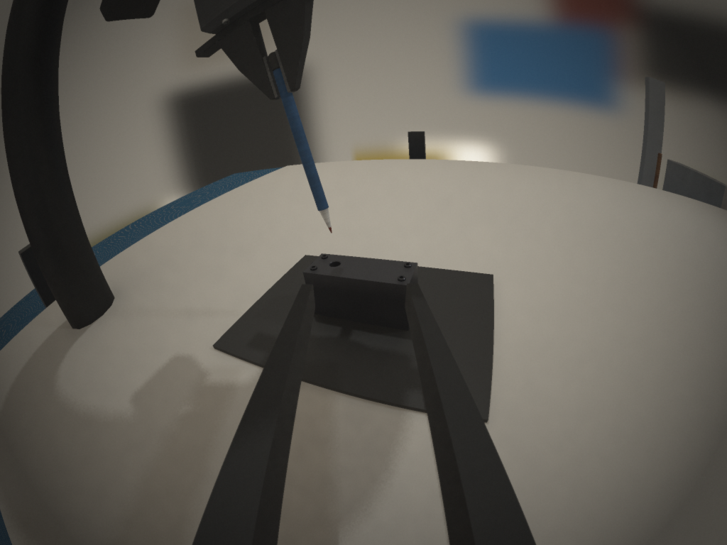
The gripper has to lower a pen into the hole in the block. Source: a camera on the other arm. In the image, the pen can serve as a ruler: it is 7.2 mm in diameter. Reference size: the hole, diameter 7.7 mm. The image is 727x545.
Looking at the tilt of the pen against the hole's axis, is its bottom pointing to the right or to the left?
right
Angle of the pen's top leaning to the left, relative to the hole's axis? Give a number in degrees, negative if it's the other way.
9
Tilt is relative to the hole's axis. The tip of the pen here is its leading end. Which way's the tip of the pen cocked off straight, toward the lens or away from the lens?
Toward
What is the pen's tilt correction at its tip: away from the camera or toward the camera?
The tip needs 5° away from the camera.
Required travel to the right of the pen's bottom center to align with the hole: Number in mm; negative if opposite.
-1.0
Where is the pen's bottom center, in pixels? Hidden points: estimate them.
[331, 232]
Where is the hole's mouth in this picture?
[334, 263]
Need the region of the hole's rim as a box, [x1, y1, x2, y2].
[329, 261, 340, 266]
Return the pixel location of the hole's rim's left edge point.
[329, 264]
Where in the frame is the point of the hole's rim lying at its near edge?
[335, 266]
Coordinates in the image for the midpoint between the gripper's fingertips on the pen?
[285, 95]
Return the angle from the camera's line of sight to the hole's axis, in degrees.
62
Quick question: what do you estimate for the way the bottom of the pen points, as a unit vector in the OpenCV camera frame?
[0.27, 0.85, 0.45]
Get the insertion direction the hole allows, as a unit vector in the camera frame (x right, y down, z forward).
[0.09, 0.85, 0.51]
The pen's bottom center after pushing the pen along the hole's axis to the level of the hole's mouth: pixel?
[336, 263]
